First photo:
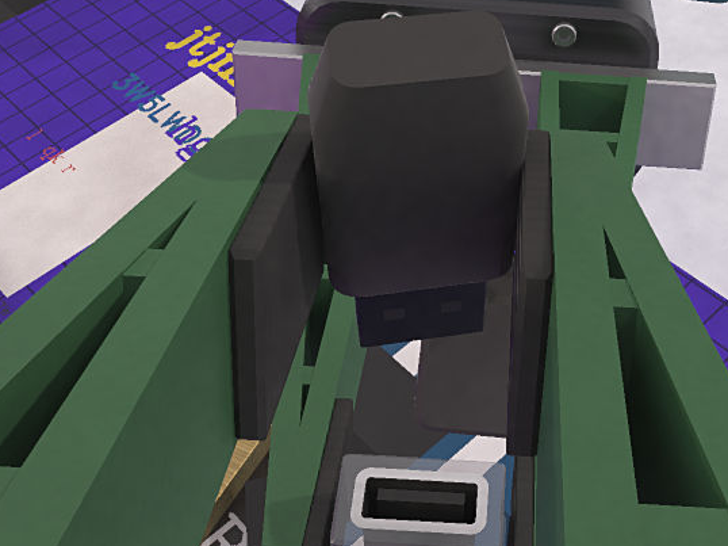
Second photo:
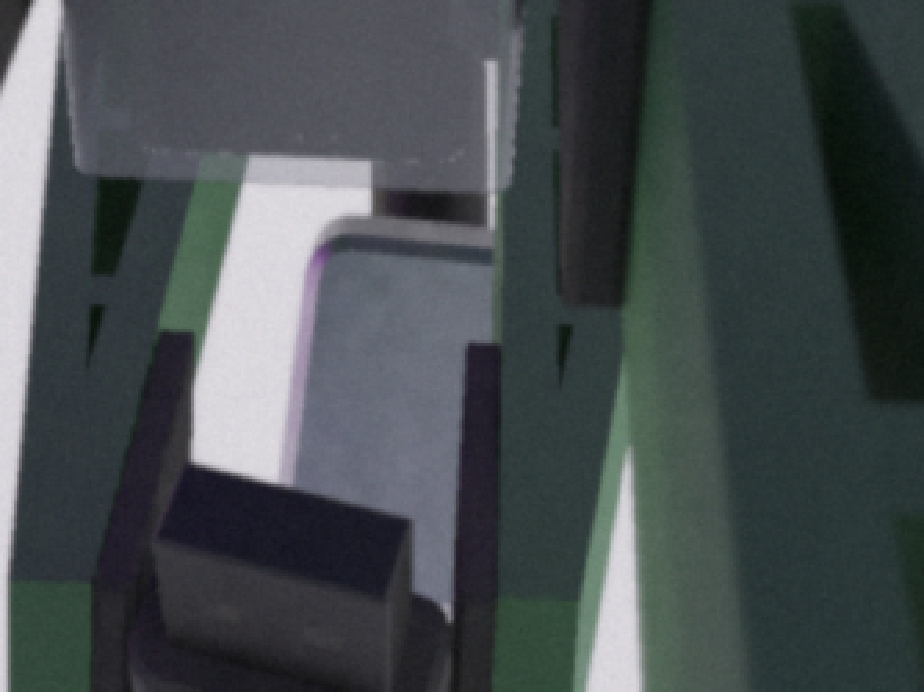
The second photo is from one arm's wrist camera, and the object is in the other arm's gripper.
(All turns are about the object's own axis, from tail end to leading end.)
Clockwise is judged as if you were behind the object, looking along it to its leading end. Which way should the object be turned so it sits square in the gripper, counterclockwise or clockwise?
clockwise
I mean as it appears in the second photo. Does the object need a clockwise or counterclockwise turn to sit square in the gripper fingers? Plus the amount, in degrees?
13 deg counterclockwise
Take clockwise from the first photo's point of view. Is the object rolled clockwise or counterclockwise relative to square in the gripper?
counterclockwise
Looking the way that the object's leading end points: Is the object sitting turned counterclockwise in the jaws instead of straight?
yes
